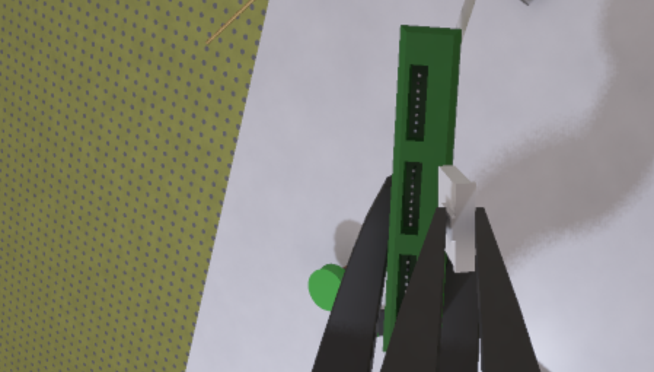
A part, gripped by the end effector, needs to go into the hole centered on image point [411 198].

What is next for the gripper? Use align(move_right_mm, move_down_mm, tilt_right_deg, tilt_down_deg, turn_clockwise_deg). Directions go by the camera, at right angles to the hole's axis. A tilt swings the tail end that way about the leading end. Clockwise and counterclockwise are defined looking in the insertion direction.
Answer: align(-11.4, 0.5, -13, -4, 4)
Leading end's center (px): [446, 202]
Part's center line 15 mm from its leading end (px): [457, 217]
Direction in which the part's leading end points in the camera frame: [-0.23, -0.18, 0.96]
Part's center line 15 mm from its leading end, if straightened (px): [445, 214]
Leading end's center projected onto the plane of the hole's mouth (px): [447, 197]
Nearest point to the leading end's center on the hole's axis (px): [409, 203]
